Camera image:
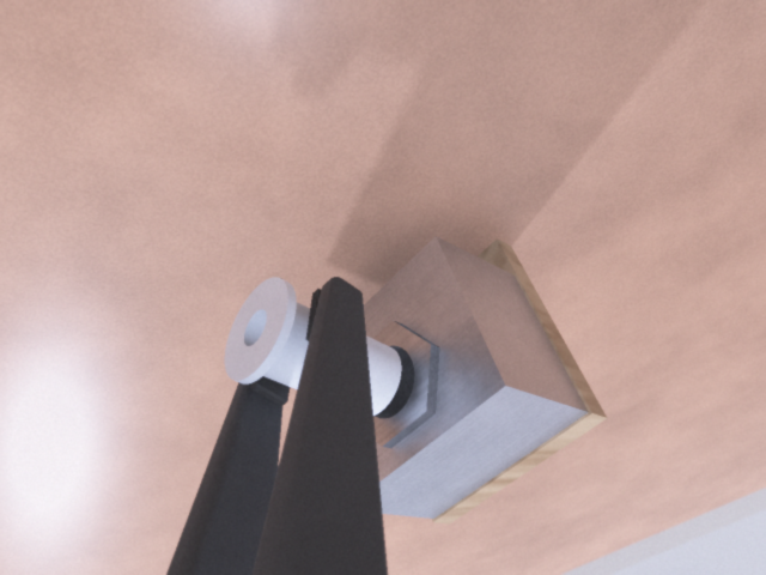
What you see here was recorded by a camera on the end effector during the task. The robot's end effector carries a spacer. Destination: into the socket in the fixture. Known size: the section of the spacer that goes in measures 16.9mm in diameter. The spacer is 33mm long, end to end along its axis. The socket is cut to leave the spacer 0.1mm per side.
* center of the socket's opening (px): (387, 381)
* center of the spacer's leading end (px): (376, 381)
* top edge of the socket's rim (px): (397, 346)
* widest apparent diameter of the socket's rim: 74 px
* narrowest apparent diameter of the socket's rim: 50 px
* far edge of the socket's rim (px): (364, 375)
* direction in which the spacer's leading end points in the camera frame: [0.74, 0.40, 0.54]
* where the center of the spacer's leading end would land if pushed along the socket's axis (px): (385, 383)
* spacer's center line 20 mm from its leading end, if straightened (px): (308, 362)
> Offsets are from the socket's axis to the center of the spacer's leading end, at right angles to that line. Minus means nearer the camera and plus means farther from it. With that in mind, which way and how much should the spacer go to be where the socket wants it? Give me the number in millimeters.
-1 mm
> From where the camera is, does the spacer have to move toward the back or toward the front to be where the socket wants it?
front
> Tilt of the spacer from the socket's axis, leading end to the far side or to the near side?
near side
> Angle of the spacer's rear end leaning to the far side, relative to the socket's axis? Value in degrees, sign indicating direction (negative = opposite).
6
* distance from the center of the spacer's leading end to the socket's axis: 1 mm
